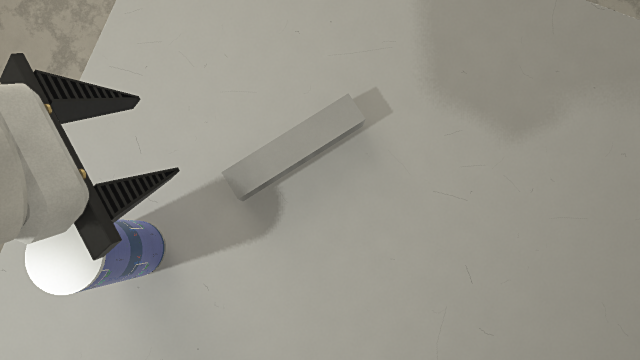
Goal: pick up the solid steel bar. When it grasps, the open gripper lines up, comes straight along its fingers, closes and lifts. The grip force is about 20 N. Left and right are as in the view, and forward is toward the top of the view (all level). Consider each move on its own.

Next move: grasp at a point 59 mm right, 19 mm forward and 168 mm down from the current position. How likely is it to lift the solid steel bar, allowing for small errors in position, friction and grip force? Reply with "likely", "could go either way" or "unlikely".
could go either way

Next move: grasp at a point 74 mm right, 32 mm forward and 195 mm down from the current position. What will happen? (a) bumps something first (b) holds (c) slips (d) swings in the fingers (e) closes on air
b

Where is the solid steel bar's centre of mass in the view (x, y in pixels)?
(294, 148)

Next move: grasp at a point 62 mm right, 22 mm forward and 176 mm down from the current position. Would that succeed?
Yes

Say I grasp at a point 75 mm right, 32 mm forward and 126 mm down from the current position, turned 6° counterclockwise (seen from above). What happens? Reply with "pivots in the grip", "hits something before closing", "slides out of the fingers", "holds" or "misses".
misses

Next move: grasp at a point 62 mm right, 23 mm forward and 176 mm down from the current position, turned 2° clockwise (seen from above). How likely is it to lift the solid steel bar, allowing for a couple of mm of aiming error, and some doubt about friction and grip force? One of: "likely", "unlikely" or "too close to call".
likely

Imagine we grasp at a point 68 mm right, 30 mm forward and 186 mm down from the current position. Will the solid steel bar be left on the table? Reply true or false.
false

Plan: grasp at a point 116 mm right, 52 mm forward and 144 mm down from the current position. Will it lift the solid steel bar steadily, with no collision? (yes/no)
no

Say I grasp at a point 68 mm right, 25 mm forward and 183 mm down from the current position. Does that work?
Yes.

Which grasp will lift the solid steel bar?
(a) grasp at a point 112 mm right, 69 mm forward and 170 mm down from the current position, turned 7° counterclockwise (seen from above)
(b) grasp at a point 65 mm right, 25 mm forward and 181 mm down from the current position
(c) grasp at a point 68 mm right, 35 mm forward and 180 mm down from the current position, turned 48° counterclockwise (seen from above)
(b)
